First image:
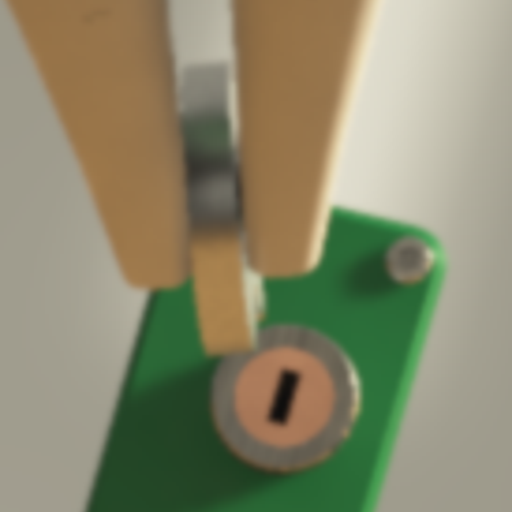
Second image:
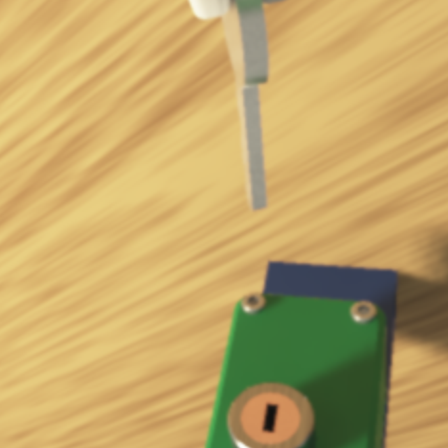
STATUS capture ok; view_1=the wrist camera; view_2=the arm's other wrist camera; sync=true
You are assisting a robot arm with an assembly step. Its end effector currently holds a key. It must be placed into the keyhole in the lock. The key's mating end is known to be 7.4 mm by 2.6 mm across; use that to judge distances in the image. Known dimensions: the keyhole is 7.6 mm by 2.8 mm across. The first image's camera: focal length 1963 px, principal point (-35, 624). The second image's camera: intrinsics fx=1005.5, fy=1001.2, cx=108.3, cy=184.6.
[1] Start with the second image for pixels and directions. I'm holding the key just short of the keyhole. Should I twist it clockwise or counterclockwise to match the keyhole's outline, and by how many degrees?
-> Clockwise, 21 degrees.

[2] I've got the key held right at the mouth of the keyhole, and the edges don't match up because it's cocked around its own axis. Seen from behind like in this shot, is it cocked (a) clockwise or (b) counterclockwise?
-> b

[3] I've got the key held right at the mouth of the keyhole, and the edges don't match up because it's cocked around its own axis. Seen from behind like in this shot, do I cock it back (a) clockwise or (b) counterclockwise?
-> a

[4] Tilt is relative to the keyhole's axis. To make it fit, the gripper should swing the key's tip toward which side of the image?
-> Right

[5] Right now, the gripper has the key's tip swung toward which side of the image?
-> Left

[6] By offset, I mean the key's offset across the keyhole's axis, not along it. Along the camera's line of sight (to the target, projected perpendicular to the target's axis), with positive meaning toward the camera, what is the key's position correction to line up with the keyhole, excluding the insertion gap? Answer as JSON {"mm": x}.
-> {"mm": -1}

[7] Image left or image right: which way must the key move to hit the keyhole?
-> Image left

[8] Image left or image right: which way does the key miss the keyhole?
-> Image right
